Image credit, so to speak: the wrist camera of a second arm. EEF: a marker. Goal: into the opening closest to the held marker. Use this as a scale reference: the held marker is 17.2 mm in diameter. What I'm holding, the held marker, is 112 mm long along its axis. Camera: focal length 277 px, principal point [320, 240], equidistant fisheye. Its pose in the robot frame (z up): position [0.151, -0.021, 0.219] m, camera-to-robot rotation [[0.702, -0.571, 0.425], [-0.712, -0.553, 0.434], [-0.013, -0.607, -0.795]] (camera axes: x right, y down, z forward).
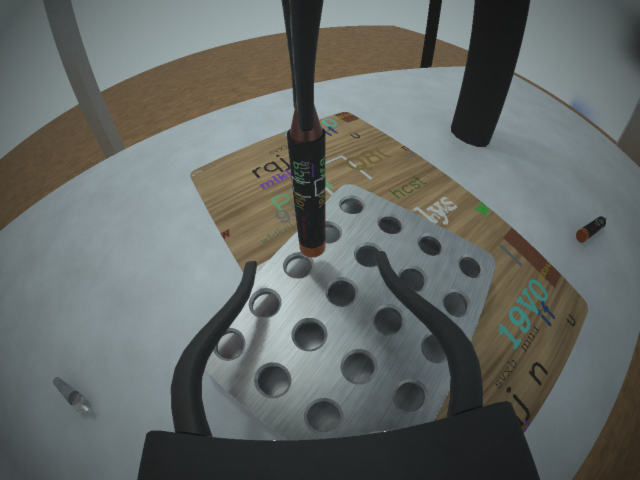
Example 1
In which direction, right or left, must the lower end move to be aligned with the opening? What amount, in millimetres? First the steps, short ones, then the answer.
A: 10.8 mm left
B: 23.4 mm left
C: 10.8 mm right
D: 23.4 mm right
Lower end at [312, 247], opening at [298, 265]
Gap along the axis ≈ 18.8 mm
Pushed straight in, it lands at [313, 263]
Its miss has a component of 15.0 px right
Scale that way ≈ 1.39 px/mm
Offset = 15.0 / 1.39 = 10.8 mm
Answer: A
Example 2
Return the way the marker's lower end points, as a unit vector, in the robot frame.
[0.00, 0.00, -1.00]
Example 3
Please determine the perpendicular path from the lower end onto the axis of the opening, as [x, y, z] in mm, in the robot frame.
[-8.7, 6.4, 0.0]
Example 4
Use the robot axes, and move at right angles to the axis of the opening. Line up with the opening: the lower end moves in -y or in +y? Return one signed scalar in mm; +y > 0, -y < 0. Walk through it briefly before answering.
Move right ≈ -10.8 mm, along [0.78, -0.63, 0.00]
Move away from the camera ≈ -0.5 mm, along [0.63, 0.78, 0.00]
y: -10.8 × -0.63 + -0.5 × 0.78 = 6.4 mm
Answer: 6.4
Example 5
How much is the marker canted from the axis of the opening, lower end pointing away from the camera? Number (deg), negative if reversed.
0
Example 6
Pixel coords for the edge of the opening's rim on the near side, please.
[299, 276]
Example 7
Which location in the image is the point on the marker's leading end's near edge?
[313, 257]
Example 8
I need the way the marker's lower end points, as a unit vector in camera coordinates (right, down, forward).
[0.01, 0.61, 0.79]
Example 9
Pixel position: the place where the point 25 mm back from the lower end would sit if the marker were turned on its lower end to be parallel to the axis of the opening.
[311, 223]
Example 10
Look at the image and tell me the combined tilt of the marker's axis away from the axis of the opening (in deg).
0
